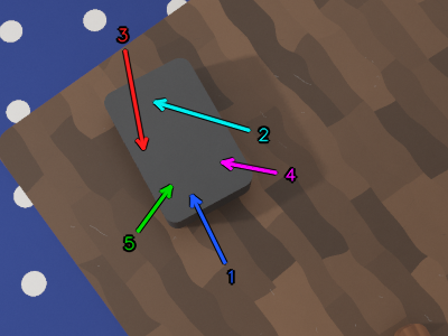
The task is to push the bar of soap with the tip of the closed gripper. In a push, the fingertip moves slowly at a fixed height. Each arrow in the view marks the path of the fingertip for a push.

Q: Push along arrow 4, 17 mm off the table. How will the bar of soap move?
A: It slides, and turns clockwise by about 15° (seen from above).
